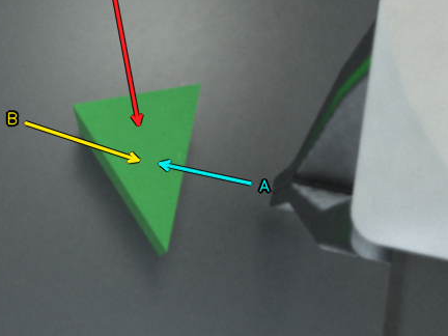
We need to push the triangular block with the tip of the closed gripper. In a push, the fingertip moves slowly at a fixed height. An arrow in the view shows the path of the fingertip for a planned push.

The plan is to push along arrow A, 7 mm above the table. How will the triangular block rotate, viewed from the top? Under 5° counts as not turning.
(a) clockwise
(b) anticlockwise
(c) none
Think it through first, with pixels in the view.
The push goes from (250, 183) to (160, 163).
In the view, it goes mostly left.
The center of mass is at (144, 155). Projected to the push's height, it's at (143, 160).
The push's line passes through the center of mass.
Pushing left, through the center of mass, slides it with almost no turn.
Answer: c
